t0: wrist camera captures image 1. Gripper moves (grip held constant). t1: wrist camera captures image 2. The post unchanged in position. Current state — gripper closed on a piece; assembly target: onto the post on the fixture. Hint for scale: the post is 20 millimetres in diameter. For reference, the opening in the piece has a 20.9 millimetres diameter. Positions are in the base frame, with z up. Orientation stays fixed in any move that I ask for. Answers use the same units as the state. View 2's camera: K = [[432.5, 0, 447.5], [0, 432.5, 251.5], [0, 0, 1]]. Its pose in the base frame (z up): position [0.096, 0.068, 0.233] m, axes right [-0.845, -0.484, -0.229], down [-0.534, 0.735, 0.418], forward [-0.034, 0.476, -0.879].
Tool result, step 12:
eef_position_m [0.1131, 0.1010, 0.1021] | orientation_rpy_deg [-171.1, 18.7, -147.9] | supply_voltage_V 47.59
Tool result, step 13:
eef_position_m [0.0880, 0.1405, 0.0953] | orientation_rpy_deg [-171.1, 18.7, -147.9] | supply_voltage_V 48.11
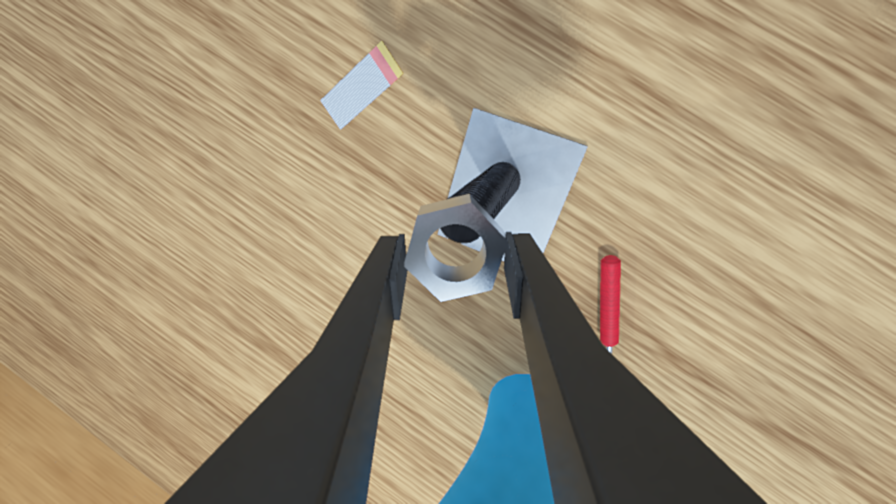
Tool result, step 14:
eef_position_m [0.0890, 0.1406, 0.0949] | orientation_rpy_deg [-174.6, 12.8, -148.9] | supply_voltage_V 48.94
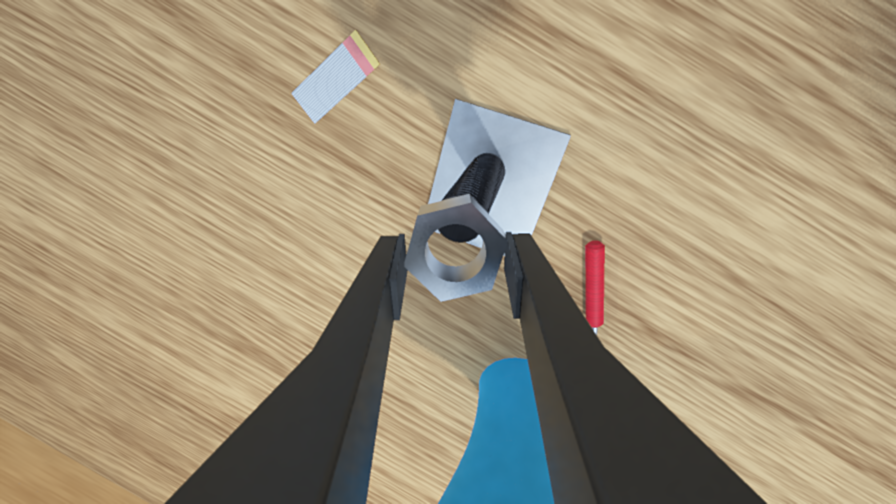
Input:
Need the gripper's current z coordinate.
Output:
0.0949 m
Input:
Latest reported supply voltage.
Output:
48.94 V
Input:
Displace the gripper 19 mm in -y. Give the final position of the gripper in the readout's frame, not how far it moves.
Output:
[0.0890, 0.1216, 0.0949]
